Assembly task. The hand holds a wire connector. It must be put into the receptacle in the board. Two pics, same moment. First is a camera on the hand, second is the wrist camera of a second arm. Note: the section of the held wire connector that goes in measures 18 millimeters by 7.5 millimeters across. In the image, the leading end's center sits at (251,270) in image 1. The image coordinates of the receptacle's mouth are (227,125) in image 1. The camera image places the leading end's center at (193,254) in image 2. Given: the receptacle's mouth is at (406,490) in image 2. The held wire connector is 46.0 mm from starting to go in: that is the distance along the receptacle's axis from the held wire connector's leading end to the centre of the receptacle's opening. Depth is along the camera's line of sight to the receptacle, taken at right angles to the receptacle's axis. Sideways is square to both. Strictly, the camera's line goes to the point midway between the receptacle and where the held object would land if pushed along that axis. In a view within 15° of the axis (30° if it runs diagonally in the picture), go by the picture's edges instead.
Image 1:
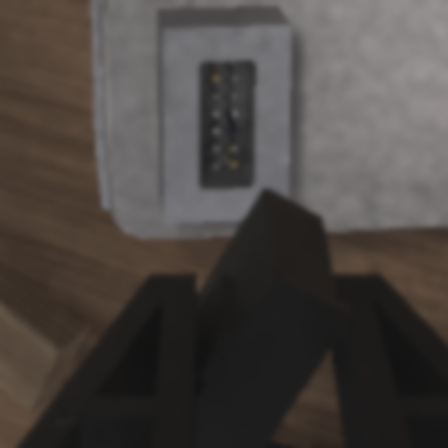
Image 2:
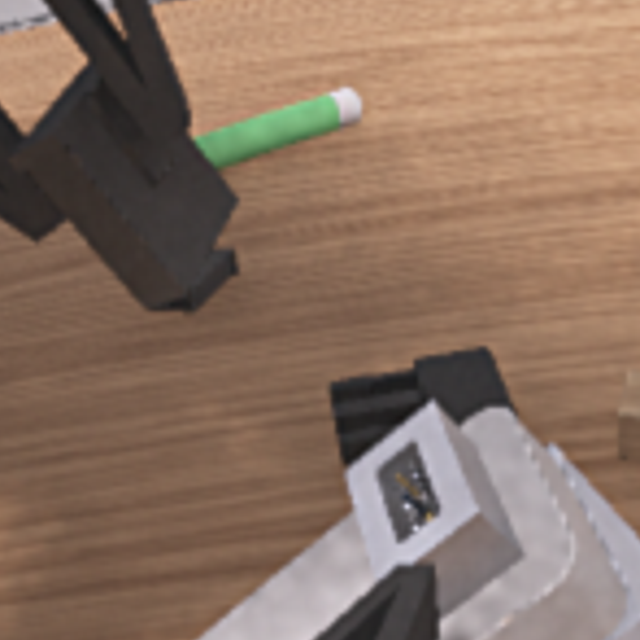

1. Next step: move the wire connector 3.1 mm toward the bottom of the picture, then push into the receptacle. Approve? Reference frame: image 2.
No. Swing the wire connector's rear end 6 deg toward the bottom of the picture and 2 deg away from the viewer, pivoting on its leading end. Twist it 30 deg anticlockwise, as seen from its rear end. Then make that move, and slide it straight in.
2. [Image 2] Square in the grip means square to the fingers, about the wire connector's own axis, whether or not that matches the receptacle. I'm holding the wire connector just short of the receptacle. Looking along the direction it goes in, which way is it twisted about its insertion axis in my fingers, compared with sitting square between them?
Clockwise
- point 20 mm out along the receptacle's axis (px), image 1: (247,177)
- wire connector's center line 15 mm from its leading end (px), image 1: (255,333)
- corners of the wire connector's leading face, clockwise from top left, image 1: (264,184), (326,217), (239,352), (179,321)
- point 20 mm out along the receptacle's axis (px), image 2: (313,403)
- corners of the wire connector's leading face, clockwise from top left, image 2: (198,217), (242,198), (189,295), (143,313)
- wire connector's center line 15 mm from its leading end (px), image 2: (119,161)
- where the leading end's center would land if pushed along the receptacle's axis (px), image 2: (422,474)
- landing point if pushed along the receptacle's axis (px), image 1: (204,131)
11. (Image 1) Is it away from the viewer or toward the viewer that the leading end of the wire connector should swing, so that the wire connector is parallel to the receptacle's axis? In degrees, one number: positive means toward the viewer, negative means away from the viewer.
3
